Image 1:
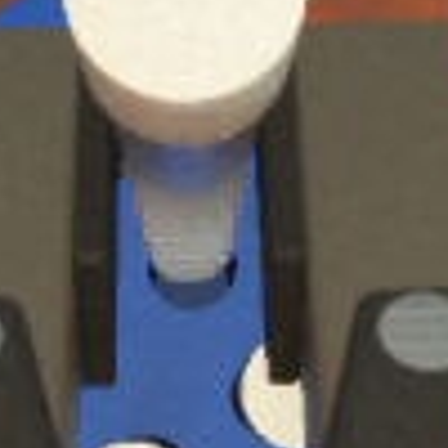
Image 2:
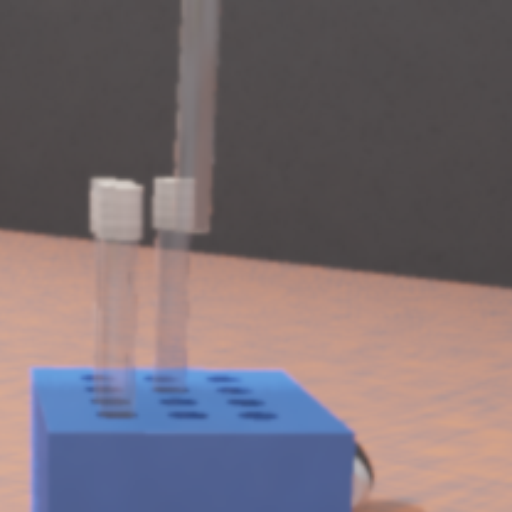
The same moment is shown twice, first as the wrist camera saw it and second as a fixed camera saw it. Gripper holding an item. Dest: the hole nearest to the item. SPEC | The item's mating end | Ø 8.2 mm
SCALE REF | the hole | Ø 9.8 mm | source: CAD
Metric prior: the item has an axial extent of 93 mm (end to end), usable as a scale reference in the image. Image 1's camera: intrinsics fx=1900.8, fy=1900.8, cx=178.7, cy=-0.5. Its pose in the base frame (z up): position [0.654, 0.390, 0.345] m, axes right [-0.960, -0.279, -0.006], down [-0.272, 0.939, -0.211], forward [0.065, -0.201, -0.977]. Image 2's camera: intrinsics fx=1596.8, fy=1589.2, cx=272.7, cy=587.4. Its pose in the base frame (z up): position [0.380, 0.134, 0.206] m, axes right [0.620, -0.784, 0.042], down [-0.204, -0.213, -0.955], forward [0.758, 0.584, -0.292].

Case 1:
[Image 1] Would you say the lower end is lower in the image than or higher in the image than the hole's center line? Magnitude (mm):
1 mm lower
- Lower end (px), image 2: (190, 231)
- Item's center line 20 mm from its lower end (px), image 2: (195, 139)
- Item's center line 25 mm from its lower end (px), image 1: (188, 200)
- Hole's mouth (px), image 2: (188, 415)
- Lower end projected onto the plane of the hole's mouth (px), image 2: (185, 414)
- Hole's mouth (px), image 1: (191, 265)
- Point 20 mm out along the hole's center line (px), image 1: (191, 250)
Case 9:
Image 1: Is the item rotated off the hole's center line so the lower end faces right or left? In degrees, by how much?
0 degrees
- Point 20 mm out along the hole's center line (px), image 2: (190, 329)
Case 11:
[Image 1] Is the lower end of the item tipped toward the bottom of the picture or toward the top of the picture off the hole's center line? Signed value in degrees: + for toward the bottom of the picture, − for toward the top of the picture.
1
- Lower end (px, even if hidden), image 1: (188, 237)
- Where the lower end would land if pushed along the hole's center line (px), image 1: (189, 271)
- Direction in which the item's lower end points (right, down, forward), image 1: [0.01, 0.23, 0.97]
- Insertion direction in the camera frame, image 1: [0.01, 0.21, 0.98]
